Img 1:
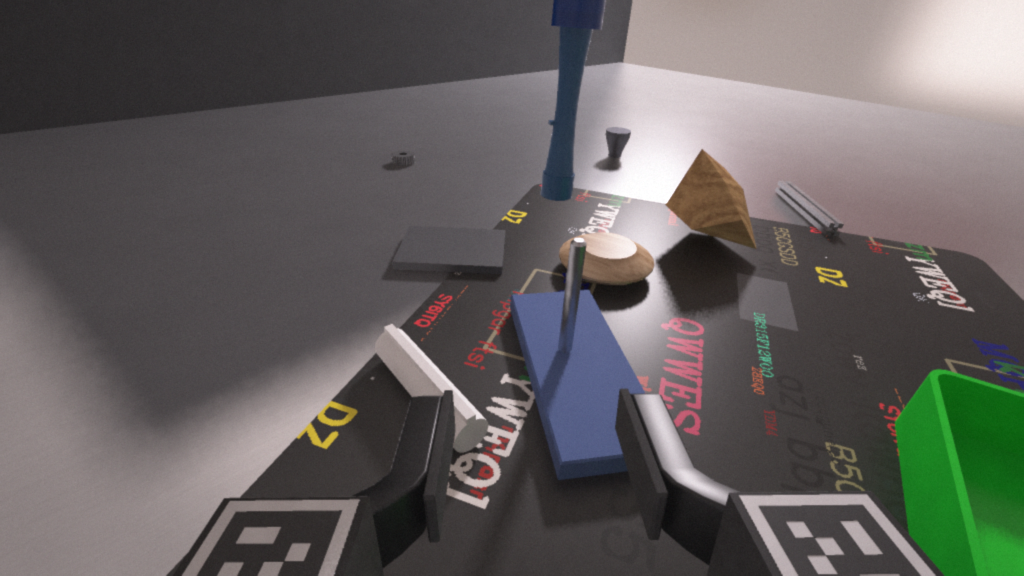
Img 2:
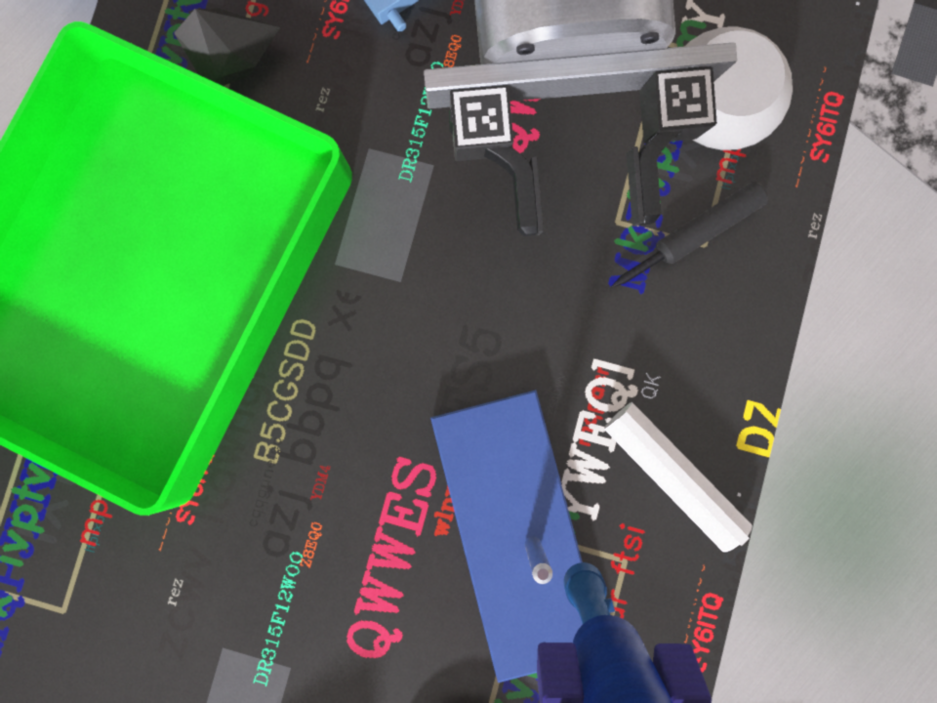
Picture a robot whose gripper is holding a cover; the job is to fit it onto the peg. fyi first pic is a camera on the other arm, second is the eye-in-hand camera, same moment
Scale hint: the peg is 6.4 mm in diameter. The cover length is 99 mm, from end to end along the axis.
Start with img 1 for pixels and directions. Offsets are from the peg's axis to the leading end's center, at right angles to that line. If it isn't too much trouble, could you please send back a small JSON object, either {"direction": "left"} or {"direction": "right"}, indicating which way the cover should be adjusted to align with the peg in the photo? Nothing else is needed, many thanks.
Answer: {"direction": "right"}
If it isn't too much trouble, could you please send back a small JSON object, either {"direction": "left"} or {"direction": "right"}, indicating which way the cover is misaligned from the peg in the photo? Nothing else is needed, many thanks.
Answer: {"direction": "left"}
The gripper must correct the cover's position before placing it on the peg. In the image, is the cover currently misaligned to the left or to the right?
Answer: To the left
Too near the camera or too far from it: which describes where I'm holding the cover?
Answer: Too near the camera.
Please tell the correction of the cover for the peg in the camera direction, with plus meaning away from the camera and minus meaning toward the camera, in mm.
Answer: +2.2 mm
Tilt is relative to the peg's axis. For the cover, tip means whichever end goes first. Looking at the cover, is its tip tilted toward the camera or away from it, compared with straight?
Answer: toward
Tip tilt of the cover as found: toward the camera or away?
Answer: As found, the tip is tilted 3° toward the camera.
